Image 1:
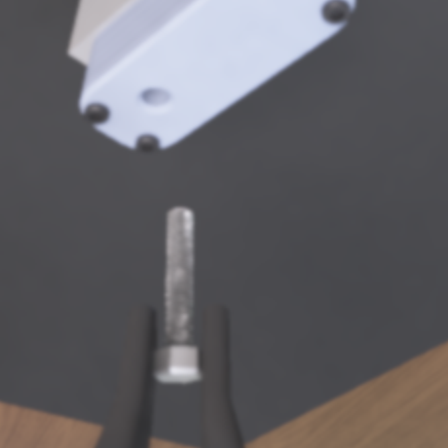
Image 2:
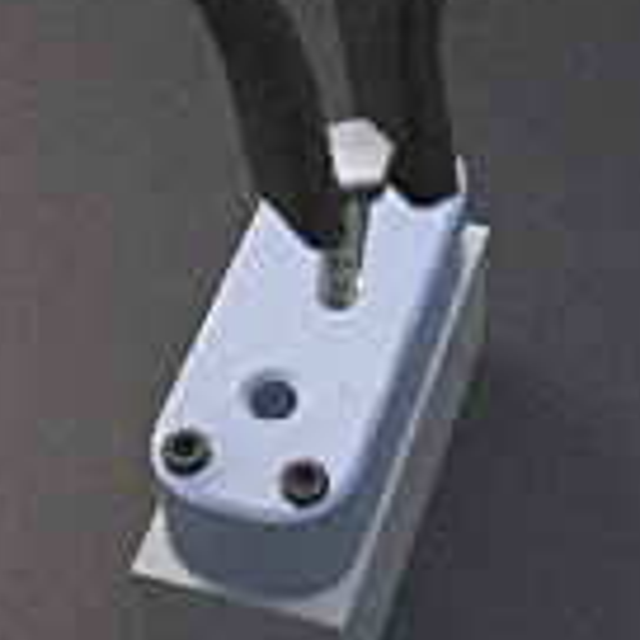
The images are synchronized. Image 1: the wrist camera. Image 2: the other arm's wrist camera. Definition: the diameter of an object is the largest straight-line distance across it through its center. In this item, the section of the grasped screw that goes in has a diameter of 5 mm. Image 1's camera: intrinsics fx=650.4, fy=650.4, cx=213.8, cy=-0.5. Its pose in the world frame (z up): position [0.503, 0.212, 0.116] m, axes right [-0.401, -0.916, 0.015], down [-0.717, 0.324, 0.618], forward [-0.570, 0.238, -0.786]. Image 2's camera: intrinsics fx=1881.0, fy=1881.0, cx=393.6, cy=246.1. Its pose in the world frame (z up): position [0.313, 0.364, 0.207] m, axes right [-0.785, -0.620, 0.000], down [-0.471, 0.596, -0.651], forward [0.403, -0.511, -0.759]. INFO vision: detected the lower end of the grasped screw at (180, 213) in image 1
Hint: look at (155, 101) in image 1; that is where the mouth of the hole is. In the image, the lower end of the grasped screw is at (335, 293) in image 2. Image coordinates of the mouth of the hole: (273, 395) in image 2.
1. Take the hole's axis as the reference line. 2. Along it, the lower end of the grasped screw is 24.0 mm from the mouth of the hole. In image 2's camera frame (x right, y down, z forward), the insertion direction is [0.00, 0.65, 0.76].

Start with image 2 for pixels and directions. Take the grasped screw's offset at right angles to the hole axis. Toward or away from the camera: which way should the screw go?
Away from the camera

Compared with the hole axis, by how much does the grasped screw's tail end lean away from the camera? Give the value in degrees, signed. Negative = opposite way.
-9.5

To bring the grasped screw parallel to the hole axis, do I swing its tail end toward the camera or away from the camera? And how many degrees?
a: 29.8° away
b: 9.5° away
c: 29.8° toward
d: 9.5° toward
b

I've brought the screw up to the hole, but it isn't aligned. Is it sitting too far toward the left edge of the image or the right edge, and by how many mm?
The right edge, 8 mm
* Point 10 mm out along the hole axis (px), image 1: (152, 136)
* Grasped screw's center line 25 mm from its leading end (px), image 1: (178, 352)
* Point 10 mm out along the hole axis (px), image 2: (269, 346)
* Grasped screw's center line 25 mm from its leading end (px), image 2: (352, 172)
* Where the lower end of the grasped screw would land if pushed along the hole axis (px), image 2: (340, 416)
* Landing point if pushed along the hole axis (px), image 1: (183, 121)
